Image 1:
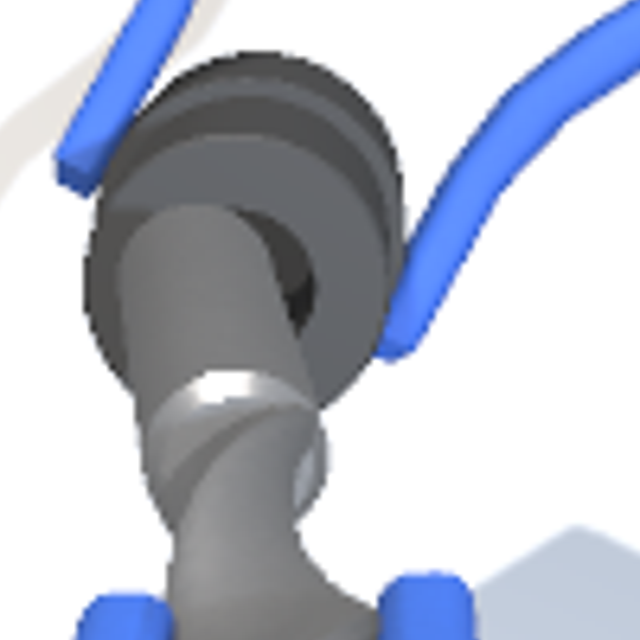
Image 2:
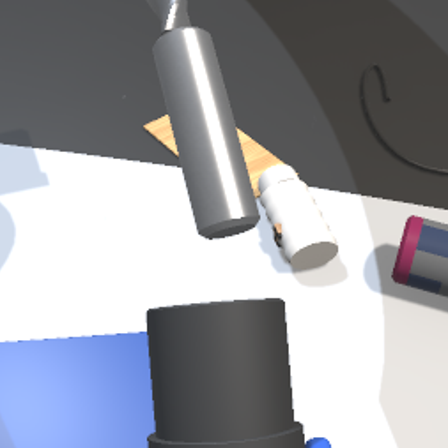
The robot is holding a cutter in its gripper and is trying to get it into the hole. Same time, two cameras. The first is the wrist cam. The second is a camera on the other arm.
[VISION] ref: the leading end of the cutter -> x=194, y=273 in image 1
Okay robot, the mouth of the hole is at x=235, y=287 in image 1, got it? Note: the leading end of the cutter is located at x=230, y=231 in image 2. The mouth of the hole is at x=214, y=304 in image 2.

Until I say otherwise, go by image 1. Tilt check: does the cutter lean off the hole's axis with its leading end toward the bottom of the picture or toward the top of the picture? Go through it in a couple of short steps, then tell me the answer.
Leading end at x=194, y=273
50 mm back along its center line: x=256, y=552
If it were straight, that would be at x=129, y=464
The difference has a component of 89.6 px toward the bottom of the picture
At about 17.94 px/mm, that's 89.6 / 17.94 = 5.0 mm
Its back end leans asin(5.0 / 50) = 6° that way, so its leading end points toward the top of the picture
Answer: up
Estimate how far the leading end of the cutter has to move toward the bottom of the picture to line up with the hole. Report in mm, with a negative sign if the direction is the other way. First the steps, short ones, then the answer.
Leading end at x=194, y=273, hole at x=235, y=287
Gap along the axis ≈ 12.1 mm
Pushed straight in, it lands at x=204, y=241
Its miss has a component of 45.4 px toward the top of the picture
Scale that way ≈ 12.73 px/mm
Offset = 45.4 / 12.73 = 3.6 mm
Answer: 3.6
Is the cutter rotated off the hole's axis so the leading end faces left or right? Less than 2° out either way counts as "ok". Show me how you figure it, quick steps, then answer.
Leading end at x=194, y=273
50 mm back along its center line: x=256, y=552
If it were straight, that would be at x=129, y=464
The difference has a component of 126.1 px right
At about 18.85 px/mm, that's 126.1 / 18.85 = 6.7 mm
Its back end leans asin(6.7 / 50) = 8° that way, so its leading end points left
Answer: left
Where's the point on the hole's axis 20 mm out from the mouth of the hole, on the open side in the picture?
x=220, y=347
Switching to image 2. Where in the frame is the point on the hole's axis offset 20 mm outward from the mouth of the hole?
x=205, y=191
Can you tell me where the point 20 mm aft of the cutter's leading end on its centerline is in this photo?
x=202, y=124
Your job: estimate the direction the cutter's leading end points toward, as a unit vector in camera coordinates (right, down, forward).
[0.24, 0.96, -0.13]
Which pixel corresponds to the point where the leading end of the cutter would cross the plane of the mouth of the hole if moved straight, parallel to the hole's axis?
x=236, y=302
